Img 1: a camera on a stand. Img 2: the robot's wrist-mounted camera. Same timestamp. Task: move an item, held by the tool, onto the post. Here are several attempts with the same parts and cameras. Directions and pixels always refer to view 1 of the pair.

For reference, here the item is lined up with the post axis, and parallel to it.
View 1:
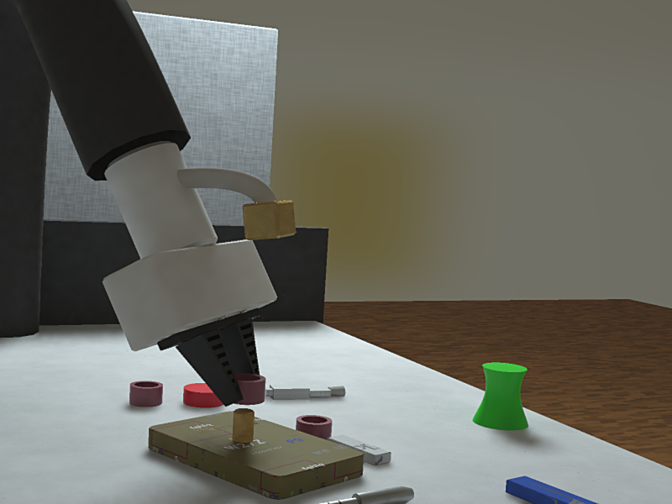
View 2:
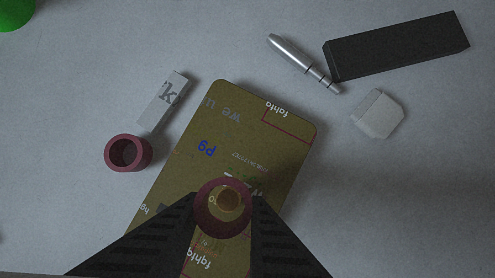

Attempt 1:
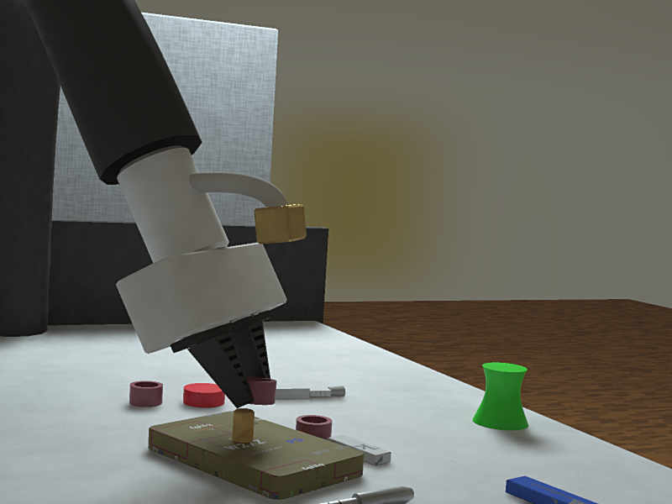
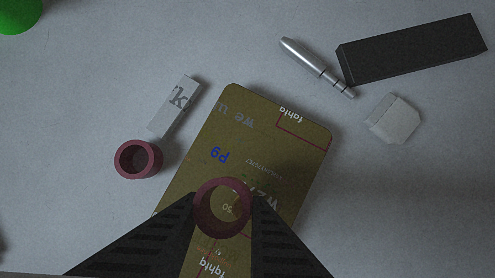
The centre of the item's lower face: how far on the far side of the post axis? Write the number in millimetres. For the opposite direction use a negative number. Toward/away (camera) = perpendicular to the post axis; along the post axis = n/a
6.5
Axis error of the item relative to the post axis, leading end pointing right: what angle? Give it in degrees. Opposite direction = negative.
-2
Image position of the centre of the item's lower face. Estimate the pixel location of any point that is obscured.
(255, 401)
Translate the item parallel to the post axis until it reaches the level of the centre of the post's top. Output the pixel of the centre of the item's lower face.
(254, 408)

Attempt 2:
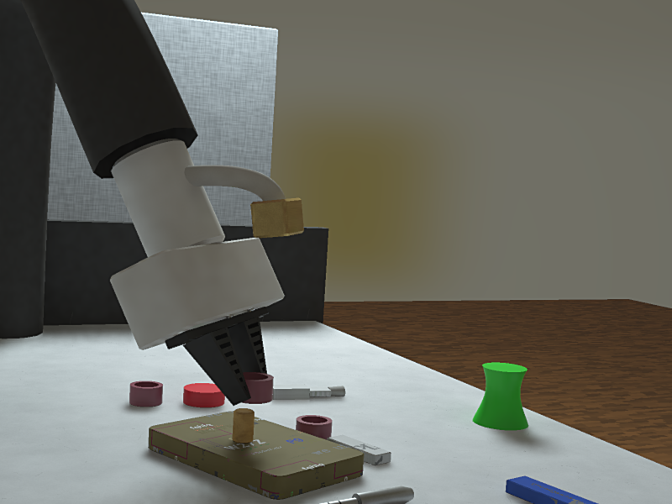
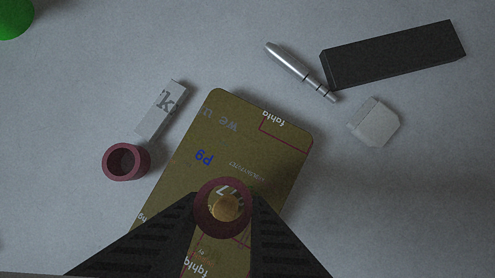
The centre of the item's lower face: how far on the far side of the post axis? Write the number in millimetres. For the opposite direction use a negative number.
-4.1
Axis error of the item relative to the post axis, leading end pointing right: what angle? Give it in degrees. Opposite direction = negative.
0
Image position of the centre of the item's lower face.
(252, 399)
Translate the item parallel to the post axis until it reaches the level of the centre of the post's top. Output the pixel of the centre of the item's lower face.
(251, 412)

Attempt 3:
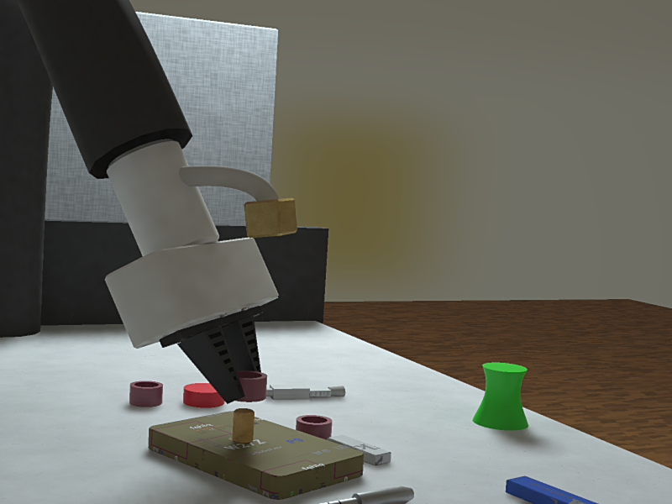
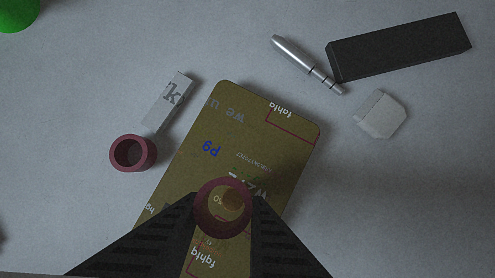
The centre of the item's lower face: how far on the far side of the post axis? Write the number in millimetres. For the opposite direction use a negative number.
2.6
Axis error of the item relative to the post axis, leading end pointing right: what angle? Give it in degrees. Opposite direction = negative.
0
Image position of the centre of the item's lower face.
(246, 397)
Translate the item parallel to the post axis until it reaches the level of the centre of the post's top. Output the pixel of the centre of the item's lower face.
(245, 409)

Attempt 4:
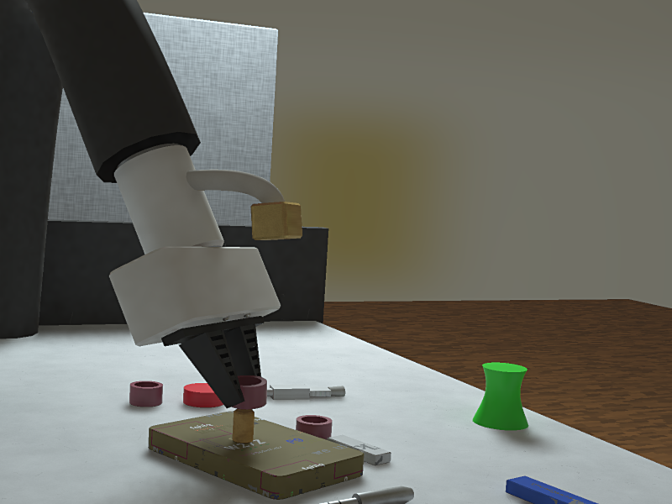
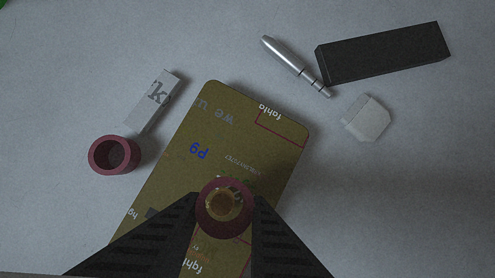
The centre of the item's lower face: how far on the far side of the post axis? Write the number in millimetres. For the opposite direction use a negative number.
-2.5
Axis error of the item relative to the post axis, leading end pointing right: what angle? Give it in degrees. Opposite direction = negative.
2
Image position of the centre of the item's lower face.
(246, 403)
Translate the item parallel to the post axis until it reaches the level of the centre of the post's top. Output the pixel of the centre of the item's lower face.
(246, 411)
